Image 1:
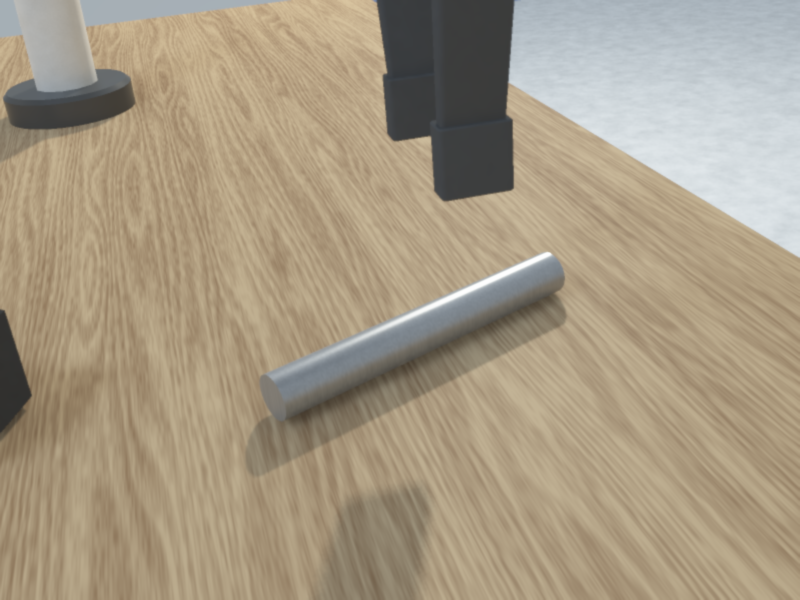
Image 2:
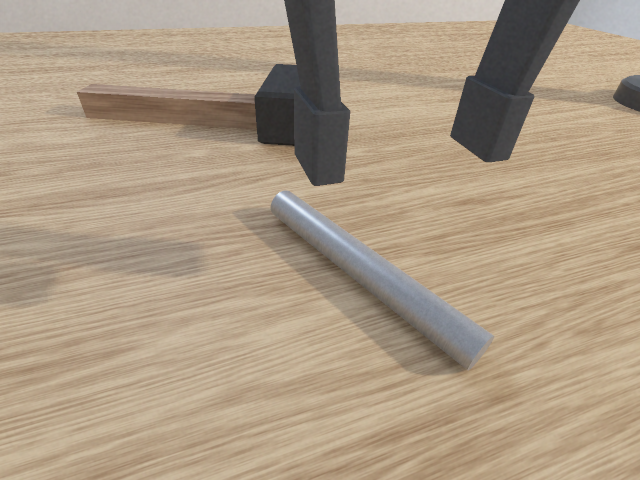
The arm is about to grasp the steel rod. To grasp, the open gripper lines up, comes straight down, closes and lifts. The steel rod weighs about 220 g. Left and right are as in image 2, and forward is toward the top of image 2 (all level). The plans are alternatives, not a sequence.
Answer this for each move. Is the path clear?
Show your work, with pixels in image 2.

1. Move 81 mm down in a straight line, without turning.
Path of the gripper's tip: (402, 156) to (372, 306)
Height above the table: 70 mm to -11 mm
After 71 mm, a finger hits the table at (330, 321).
Answer: No.

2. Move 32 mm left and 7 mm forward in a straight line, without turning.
Path of the gripper's tip: (402, 156) to (312, 145)
Height above the table: 70 mm to 70 mm
Nothing is in the way.
Answer: Yes.

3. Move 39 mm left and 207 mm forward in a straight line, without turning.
Path of the gripper's tip: (402, 156) to (307, 32)
Height above the table: 70 mm to 70 mm
Nothing is in the way.
Answer: Yes.

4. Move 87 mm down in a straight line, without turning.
Path of the gripper's tip: (402, 156) to (371, 313)
Height above the table: 70 mm to -16 mm
After 70 mm, a finger hits the table at (330, 320).
Answer: No.
